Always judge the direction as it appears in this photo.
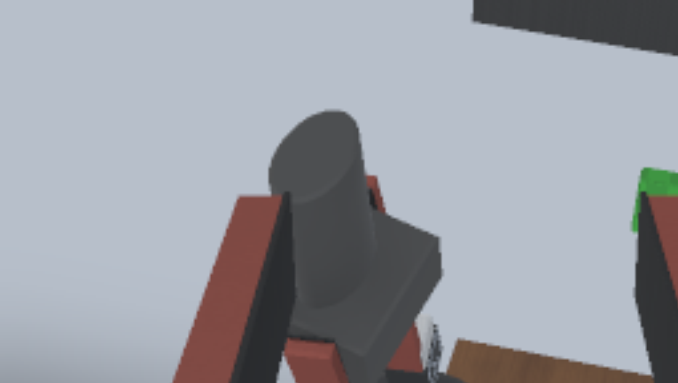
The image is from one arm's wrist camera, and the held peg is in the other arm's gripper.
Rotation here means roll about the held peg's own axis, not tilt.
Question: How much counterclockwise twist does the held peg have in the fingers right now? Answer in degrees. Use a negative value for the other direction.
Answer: -18
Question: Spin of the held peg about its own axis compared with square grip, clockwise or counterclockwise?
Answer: Clockwise
